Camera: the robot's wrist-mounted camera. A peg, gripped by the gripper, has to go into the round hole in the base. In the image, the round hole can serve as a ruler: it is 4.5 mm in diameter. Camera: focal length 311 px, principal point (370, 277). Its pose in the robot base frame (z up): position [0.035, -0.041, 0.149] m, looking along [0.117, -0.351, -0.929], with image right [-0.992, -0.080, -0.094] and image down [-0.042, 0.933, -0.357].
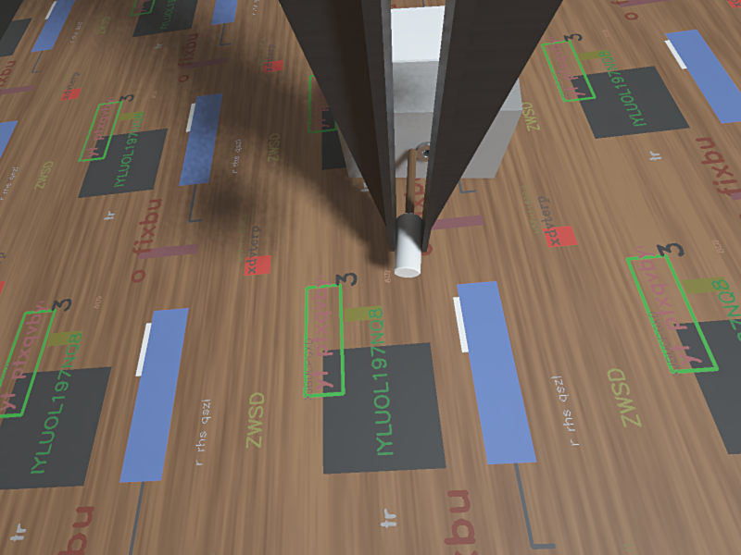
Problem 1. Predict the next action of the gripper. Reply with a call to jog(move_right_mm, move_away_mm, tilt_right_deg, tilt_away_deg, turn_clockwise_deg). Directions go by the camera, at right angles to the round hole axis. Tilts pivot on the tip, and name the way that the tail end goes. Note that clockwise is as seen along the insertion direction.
jog(7.5, 2.4, 0, 0, 0)

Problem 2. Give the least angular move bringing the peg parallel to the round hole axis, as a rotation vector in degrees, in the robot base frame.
[0, 0, 0]

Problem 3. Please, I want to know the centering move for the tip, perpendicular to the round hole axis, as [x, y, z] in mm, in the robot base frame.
[-7.6, 0.0, -2.2]

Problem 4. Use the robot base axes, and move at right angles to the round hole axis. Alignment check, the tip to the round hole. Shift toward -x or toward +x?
-x

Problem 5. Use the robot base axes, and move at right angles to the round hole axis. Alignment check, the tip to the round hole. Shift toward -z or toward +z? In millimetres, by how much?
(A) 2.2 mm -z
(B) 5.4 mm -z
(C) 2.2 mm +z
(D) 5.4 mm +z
A

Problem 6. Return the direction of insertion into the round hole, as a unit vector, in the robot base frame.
[0.00, -1.00, 0.00]

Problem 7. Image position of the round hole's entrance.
(427, 153)

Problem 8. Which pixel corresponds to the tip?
(412, 150)

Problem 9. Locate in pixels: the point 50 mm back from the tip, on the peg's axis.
(408, 239)

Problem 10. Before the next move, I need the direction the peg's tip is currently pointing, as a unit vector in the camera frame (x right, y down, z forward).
[0.08, -0.93, 0.35]

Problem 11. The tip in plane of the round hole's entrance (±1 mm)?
yes

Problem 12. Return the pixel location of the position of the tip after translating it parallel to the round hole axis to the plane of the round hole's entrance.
(412, 150)

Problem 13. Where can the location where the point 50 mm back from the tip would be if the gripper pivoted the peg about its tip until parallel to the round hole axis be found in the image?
(408, 238)
